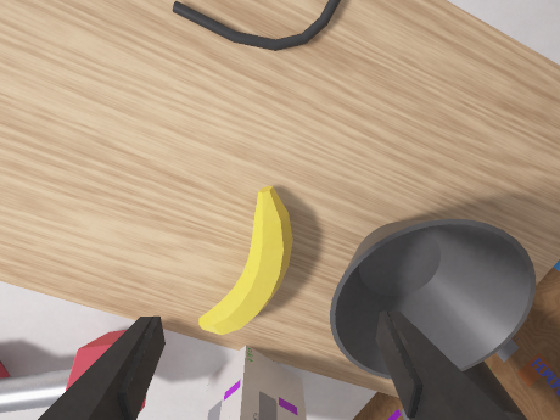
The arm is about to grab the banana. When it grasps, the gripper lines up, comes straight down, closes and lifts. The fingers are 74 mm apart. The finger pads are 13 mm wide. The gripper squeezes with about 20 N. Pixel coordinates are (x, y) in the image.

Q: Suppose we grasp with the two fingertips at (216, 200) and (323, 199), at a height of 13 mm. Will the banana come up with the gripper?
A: No.
